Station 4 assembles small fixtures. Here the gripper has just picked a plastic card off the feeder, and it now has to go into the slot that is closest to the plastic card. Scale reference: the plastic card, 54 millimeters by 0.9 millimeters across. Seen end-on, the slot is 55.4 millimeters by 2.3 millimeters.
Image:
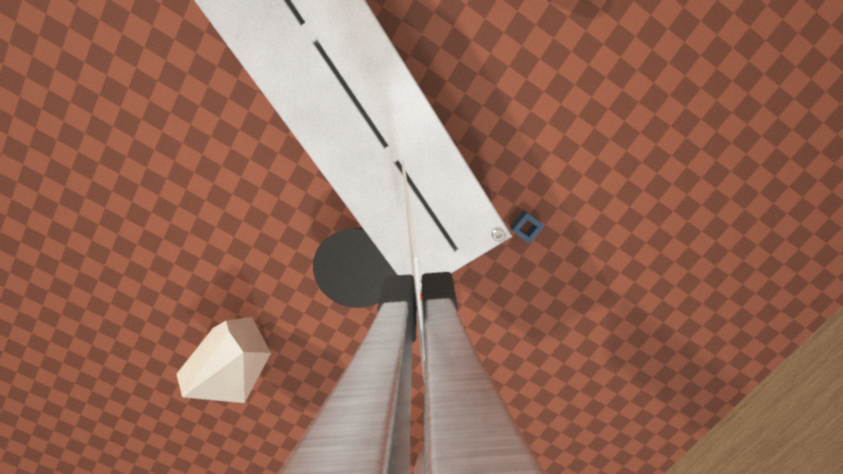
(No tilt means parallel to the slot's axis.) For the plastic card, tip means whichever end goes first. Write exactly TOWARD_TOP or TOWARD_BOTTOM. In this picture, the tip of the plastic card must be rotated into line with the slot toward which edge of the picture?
TOWARD_BOTTOM

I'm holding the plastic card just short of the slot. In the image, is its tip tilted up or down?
Up

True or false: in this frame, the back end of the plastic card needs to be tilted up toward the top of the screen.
True

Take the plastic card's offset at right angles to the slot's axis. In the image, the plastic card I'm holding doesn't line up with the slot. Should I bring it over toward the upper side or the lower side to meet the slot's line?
lower

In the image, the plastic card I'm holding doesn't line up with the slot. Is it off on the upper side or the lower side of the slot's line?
upper

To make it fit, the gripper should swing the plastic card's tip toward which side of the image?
Right

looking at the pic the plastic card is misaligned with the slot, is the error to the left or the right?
to the left

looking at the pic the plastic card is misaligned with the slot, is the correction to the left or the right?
to the right

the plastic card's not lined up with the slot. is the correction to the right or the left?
to the right

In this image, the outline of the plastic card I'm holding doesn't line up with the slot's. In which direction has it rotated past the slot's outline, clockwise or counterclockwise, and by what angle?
Clockwise, 29°.
